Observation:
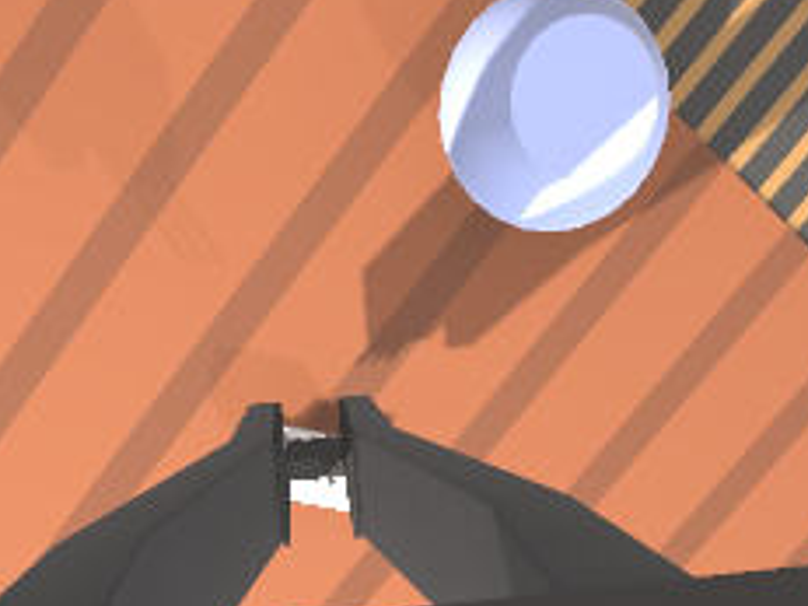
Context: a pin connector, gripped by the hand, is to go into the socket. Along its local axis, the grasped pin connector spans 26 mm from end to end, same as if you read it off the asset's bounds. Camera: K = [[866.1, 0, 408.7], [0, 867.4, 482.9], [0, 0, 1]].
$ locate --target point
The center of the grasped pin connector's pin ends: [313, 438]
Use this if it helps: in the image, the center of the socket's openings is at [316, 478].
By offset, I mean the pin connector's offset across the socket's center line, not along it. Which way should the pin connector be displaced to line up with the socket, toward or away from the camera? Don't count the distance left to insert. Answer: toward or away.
away

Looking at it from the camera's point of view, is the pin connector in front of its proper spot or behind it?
front

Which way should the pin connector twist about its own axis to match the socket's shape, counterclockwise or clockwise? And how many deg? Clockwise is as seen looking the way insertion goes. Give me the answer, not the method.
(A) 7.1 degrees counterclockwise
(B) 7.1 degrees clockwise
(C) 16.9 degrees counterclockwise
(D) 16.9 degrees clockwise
D

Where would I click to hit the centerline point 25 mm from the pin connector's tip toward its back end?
[315, 467]

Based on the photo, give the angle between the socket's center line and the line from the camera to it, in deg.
16.6 degrees

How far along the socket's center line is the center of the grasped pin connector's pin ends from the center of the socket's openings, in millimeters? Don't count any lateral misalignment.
Unclear from this far: about 0 to 11 mm. A closer look would settle it.

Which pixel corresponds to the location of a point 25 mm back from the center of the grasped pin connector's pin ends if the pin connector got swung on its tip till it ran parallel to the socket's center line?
[316, 469]

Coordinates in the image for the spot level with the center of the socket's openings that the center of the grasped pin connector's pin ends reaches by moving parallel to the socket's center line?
[312, 431]
